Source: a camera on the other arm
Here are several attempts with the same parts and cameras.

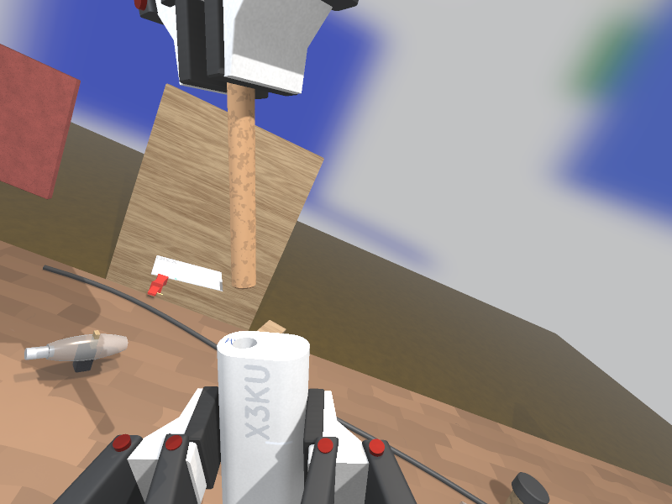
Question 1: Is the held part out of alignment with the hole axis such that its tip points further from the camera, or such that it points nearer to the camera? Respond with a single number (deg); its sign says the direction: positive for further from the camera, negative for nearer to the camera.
0
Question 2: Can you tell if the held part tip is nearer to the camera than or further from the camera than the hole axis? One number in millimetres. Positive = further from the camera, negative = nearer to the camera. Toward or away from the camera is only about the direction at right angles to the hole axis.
0
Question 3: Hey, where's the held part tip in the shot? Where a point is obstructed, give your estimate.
(243, 285)

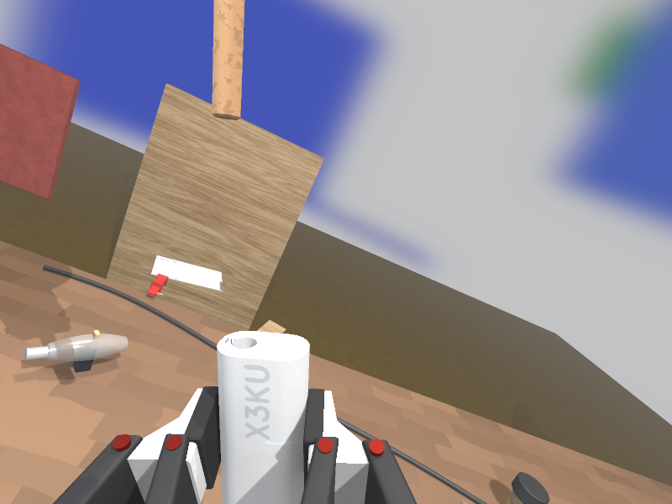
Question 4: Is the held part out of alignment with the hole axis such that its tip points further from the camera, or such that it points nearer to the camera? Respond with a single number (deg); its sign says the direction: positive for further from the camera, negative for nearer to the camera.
0
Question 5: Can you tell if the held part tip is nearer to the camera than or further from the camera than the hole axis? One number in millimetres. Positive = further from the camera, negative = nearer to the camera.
-2
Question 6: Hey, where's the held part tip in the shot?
(226, 117)

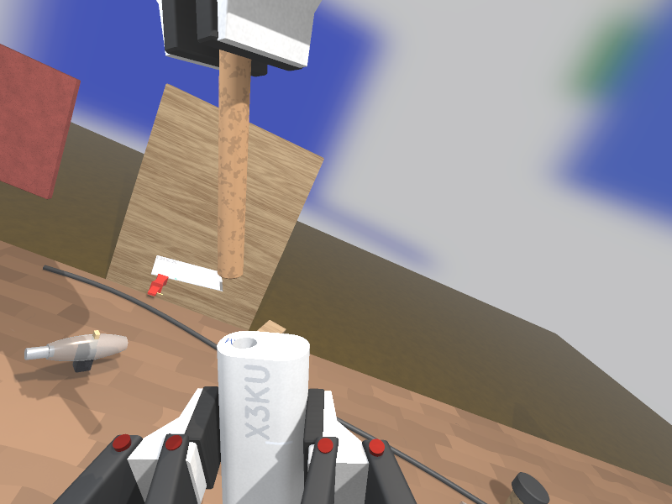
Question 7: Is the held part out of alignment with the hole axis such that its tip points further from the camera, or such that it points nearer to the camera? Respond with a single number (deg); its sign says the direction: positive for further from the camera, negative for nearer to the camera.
+9
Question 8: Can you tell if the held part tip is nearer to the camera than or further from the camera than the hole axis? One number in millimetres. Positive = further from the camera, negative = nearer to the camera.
-3
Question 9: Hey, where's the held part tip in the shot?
(230, 274)

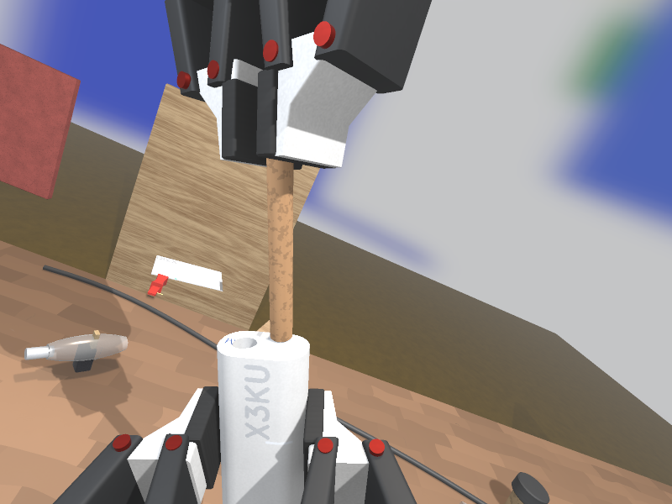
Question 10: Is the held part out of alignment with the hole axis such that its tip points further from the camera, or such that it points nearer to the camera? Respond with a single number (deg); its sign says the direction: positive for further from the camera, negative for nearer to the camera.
+7
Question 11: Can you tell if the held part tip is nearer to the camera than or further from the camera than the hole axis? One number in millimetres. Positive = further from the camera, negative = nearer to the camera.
+1
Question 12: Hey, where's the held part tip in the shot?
(281, 336)

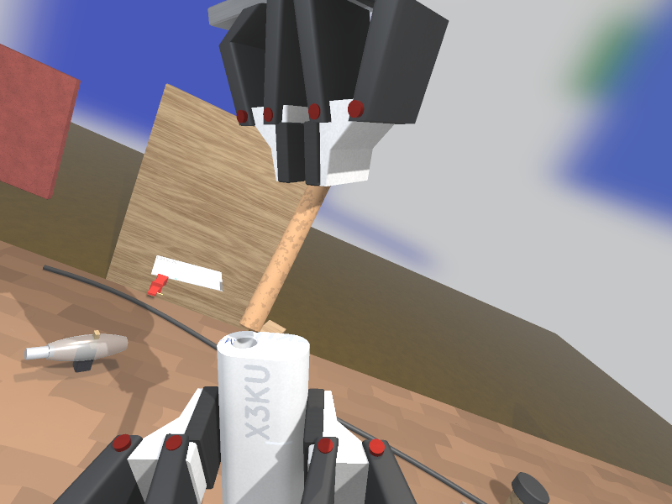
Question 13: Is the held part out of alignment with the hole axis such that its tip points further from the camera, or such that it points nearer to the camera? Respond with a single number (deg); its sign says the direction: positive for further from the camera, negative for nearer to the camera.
-20
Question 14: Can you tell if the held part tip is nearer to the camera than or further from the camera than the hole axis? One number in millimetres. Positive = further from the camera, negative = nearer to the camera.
+1
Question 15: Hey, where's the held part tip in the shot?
(248, 328)

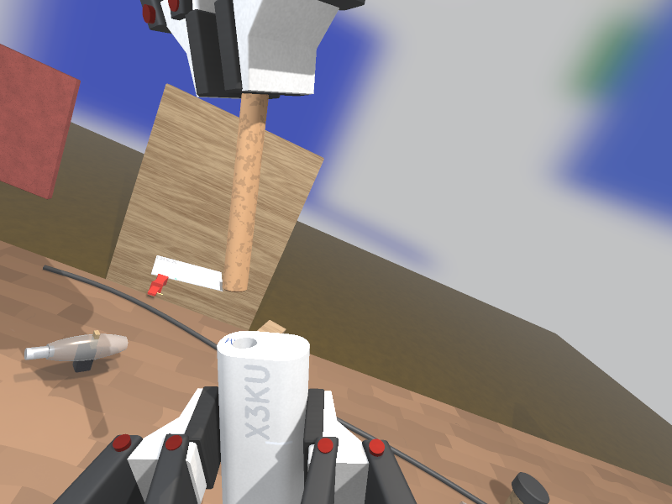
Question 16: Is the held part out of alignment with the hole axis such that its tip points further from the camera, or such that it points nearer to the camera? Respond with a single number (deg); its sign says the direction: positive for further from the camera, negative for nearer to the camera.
-4
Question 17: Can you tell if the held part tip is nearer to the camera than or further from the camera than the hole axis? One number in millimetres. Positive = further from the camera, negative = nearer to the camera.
-2
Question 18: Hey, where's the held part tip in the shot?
(234, 289)

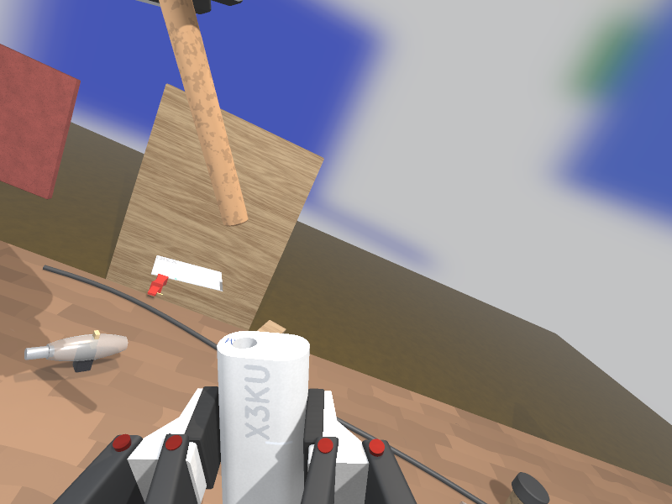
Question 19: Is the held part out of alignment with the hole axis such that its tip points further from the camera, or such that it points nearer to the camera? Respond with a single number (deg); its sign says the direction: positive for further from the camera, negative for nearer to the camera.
+6
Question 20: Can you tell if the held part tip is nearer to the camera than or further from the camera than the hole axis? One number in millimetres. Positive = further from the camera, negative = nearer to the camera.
0
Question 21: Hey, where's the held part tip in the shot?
(236, 222)

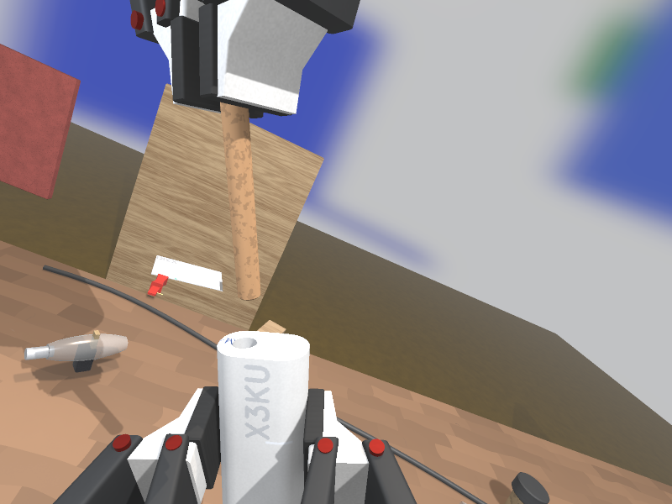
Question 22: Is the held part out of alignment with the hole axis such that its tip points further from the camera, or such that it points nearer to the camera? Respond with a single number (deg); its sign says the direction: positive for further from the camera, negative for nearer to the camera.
+6
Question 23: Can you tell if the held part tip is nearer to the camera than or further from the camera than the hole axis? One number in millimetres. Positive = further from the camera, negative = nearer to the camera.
+4
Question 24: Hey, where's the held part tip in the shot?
(249, 295)
